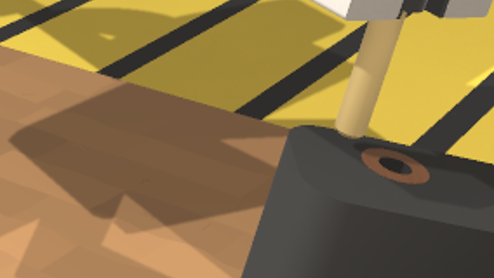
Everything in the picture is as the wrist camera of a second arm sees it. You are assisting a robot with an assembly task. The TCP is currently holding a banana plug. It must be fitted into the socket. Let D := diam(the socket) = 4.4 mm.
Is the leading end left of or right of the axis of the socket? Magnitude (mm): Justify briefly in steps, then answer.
Leading end at (348, 133), socket at (395, 165)
Gap along the axis ≈ 1.6 mm
Pushed straight in, it lands at (344, 145)
Its miss has a component of 55.0 px left
Scale that way ≈ 8.12 px/mm
Offset = 55.0 / 8.12 = 6.8 mm
Answer: left, 6.8 mm
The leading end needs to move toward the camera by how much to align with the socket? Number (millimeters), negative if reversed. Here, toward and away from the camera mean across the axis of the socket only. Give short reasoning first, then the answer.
Leading end at (348, 133), socket at (395, 165)
Gap along the axis ≈ 1.6 mm
Pushed straight in, it lands at (344, 145)
Its miss has a component of 2.5 px away from the camera
Scale that way ≈ 3.08 px/mm
Offset = 2.5 / 3.08 = 0.8 mm
Answer: 0.8
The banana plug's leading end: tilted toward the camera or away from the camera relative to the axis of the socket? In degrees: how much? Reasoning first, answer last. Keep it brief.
If it were straight, the banana plug would be seen about 68° from end-on
It's seen about 68° from end-on
Its rear end leans 68 - 68 = 0°
Answer: 0 deg
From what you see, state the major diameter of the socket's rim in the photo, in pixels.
36 px
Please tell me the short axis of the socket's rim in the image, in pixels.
14 px
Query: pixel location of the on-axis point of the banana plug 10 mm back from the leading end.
(373, 60)
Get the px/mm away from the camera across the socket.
3.1
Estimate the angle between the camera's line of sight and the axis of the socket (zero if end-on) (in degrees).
68 deg
